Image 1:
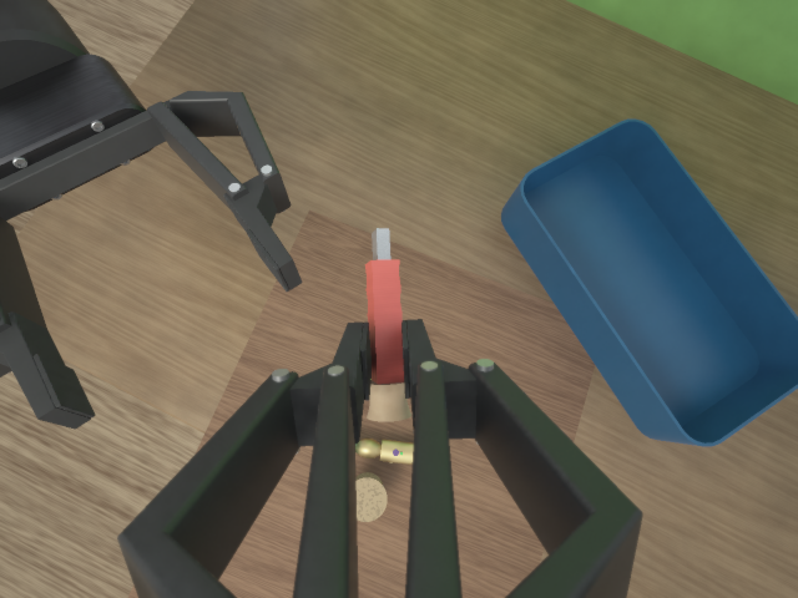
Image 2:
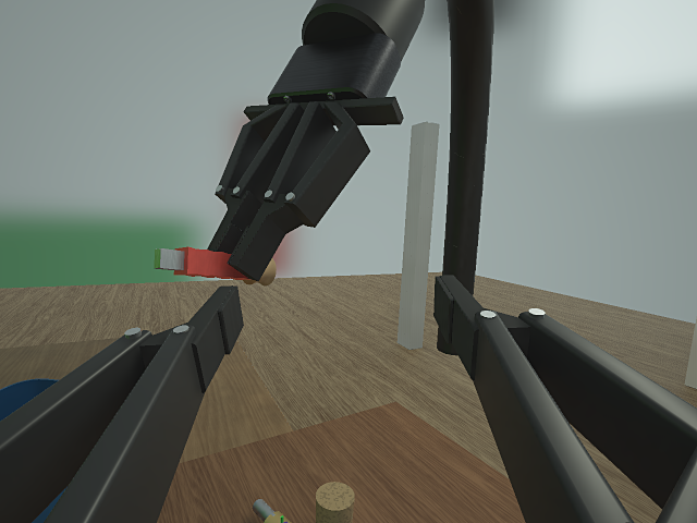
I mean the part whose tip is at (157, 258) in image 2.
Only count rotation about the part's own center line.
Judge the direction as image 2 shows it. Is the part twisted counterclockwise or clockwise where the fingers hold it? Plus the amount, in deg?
counterclockwise, 14°
